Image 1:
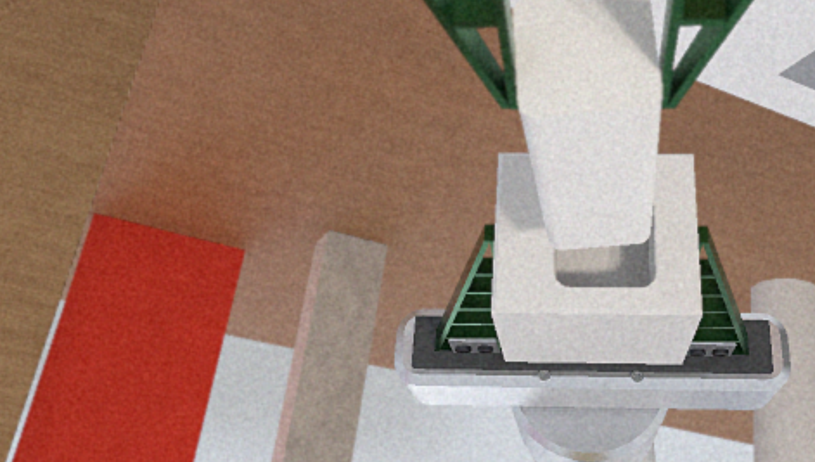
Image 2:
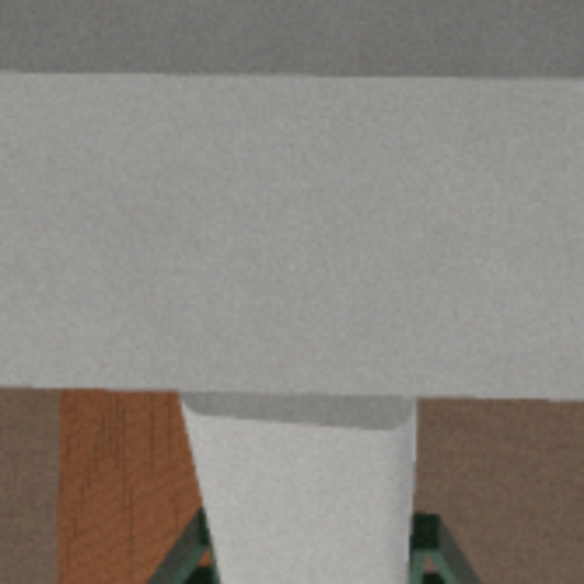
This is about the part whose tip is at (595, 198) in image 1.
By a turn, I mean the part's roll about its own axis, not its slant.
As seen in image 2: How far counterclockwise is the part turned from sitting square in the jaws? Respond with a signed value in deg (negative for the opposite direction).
-4.6
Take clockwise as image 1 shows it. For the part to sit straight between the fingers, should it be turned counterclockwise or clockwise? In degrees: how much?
clockwise, 4.6°
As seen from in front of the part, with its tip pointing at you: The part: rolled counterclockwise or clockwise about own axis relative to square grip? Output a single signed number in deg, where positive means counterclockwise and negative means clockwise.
-4.6
